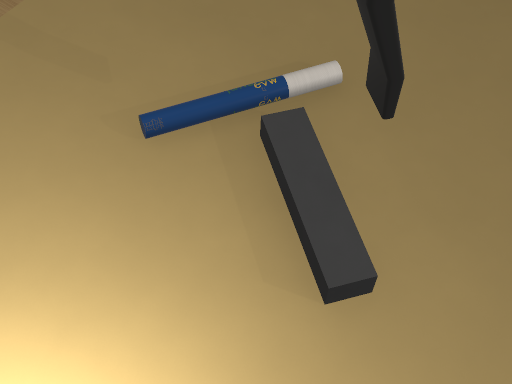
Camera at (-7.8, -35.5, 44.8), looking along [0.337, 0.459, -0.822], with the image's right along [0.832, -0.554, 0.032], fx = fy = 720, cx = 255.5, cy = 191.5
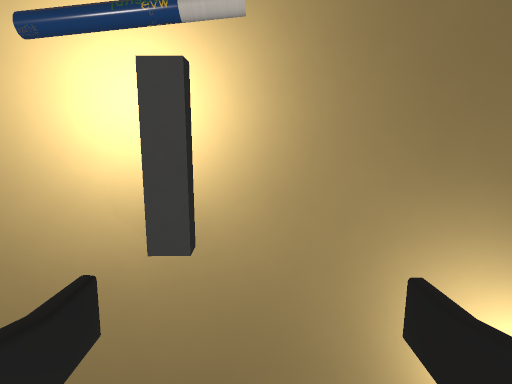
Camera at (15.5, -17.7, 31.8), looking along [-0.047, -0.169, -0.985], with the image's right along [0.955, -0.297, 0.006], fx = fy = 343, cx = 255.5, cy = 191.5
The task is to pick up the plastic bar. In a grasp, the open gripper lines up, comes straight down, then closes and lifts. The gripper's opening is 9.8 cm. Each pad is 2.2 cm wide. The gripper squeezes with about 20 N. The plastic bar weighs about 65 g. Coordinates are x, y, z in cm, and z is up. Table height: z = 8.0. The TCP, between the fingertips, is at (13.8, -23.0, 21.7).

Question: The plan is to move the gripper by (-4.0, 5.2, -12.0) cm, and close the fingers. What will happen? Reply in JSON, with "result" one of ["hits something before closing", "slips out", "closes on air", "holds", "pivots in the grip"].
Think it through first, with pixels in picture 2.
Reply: Open fingertips: (92, 158) and (245, 159)
Their height above the table: 1.7 cm
Way in: clear.
The fingers overlap it by 0.3 cm from their tips.
Width at the pads: 2.8 cm
Once gripped, the pads press on it head-on.
Weight: about 65 g
Center of mass: (168, 159), 0.1 cm horizontally from the middle of where it's gripped
The pads can hold that.
Answer: {"result": "holds"}
